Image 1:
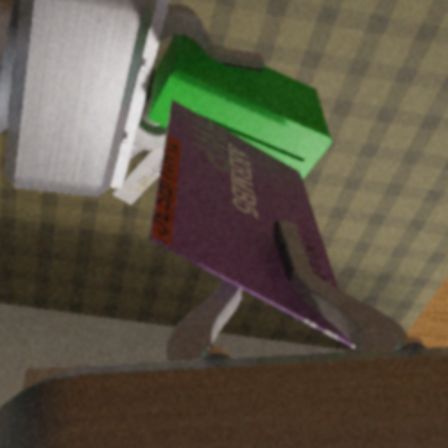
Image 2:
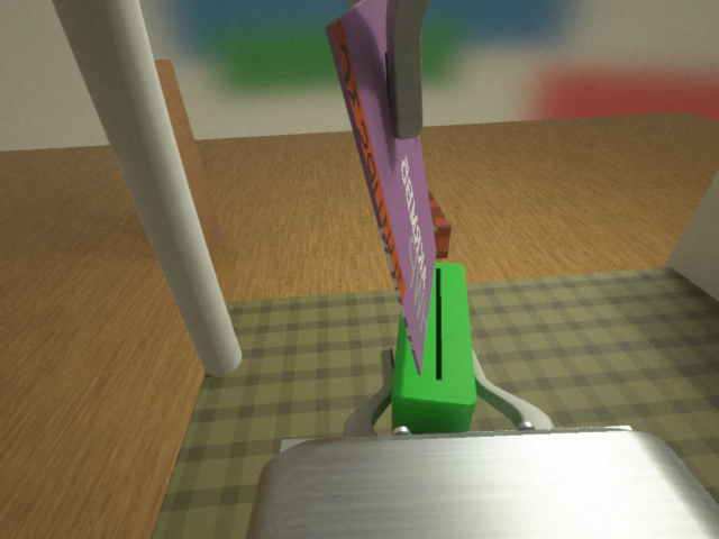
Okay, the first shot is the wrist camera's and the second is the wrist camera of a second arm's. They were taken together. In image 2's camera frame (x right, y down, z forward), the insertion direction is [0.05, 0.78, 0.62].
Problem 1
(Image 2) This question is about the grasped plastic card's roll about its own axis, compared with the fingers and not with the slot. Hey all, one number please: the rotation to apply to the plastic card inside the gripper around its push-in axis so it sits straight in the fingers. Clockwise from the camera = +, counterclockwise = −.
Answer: -31°
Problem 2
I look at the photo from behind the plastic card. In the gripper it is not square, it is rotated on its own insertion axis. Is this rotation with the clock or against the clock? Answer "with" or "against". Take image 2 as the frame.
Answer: with
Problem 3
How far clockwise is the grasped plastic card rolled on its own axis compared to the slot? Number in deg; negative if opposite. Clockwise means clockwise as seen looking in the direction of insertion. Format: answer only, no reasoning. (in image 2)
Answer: 5
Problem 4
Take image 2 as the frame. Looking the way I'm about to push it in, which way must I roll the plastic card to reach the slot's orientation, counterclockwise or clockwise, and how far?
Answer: Counterclockwise, 5°.
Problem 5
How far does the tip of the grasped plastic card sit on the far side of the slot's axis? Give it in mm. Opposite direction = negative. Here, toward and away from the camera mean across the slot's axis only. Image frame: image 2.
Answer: -5
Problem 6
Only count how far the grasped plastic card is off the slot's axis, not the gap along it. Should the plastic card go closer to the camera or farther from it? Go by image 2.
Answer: Farther
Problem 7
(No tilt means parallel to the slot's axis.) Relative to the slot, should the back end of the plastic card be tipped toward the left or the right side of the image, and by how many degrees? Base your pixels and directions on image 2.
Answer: Toward the right side, 10 degrees
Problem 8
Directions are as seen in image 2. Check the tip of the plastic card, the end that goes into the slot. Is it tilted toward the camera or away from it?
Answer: Away from it
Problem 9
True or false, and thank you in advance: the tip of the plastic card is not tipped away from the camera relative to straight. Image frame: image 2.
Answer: False
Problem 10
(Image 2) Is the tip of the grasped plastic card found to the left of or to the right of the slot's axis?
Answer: left
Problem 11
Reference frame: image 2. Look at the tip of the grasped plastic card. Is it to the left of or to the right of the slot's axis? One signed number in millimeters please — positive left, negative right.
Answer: 4
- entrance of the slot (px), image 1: (241, 134)
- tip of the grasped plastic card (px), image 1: (236, 136)
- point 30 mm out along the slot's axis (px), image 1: (245, 185)
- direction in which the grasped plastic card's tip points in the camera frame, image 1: [0.07, -0.36, 0.93]
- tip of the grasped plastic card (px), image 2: (428, 304)
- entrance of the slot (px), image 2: (438, 315)
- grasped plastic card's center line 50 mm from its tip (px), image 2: (403, 170)
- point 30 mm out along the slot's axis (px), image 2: (446, 247)
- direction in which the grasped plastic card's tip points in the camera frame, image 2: [0.25, 0.73, 0.64]
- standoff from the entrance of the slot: 10 mm
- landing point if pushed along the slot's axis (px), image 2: (426, 323)
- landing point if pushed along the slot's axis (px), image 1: (235, 121)
